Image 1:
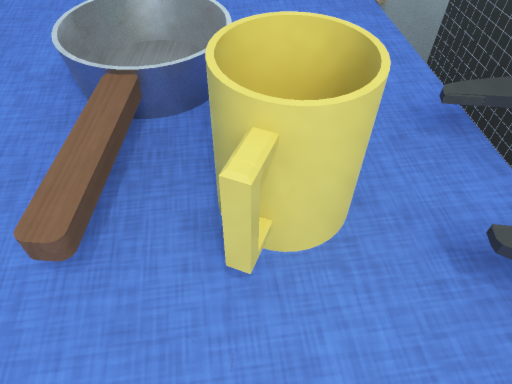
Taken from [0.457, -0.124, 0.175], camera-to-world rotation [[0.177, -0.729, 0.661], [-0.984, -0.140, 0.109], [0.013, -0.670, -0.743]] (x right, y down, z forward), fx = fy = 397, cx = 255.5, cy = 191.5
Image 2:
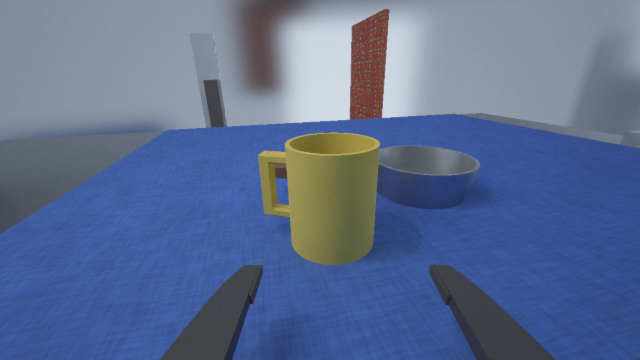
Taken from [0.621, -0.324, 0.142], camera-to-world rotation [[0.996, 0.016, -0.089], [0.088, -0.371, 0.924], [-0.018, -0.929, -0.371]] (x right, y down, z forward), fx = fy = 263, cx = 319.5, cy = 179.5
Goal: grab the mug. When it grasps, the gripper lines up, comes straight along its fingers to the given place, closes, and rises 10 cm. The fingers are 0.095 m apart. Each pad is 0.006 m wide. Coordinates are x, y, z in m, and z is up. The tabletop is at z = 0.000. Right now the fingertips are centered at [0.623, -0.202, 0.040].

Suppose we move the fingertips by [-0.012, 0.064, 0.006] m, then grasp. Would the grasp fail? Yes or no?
Yes
